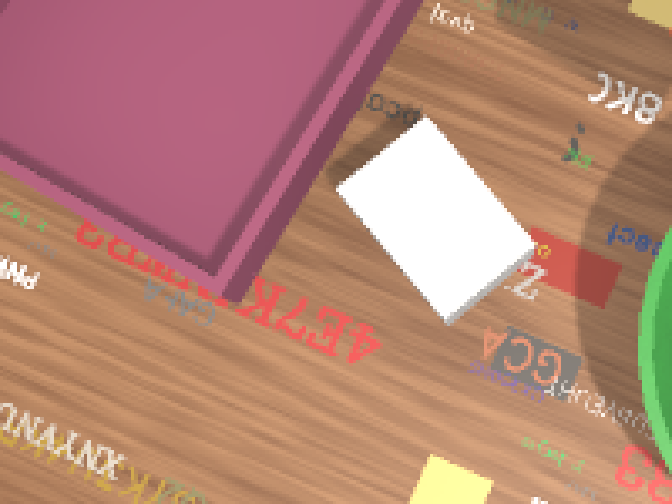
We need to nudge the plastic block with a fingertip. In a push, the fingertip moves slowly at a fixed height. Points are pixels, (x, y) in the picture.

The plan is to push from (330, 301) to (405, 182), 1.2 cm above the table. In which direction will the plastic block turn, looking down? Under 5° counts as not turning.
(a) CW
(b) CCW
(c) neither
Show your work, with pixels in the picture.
In the picture, it goes mostly up.
The center of mass is at (437, 223).
The push's line passes left of the center of mass.
Pushing up, left of the center of mass, turns it clockwise.
Answer: a
